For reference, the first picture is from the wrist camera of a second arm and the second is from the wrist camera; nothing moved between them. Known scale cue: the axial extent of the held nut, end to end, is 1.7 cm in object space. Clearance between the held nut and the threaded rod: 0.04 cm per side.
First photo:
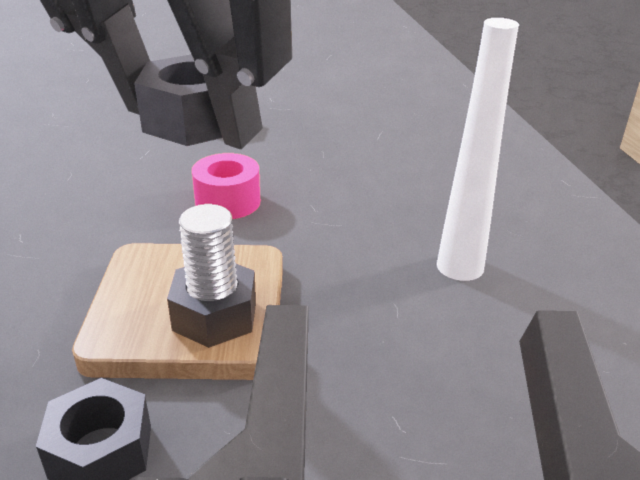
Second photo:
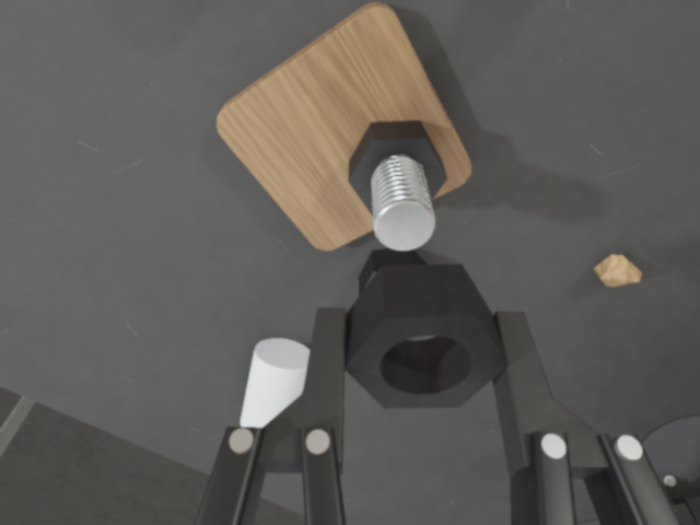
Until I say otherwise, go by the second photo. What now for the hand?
It's lined up and straight, so push it straight on.
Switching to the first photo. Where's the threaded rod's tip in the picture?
(205, 217)
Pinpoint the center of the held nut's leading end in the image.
(196, 121)
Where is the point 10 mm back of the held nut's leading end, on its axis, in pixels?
(193, 93)
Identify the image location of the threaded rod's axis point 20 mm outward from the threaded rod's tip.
(200, 169)
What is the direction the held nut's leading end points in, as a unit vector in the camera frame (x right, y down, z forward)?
[-0.01, 0.82, 0.57]
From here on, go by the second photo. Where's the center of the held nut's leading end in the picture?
(417, 313)
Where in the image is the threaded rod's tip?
(405, 227)
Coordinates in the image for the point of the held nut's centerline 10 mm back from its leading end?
(422, 343)
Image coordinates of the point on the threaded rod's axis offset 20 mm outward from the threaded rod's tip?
(411, 267)
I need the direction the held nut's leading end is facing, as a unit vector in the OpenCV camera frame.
[0.01, -0.63, 0.78]
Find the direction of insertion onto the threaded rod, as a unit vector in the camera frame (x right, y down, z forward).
[0.01, -0.62, 0.78]
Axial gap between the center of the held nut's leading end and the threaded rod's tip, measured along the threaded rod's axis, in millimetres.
38.2 mm
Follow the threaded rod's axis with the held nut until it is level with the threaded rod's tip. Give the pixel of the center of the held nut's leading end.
(404, 227)
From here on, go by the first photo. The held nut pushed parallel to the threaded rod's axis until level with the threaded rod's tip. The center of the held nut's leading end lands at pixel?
(205, 217)
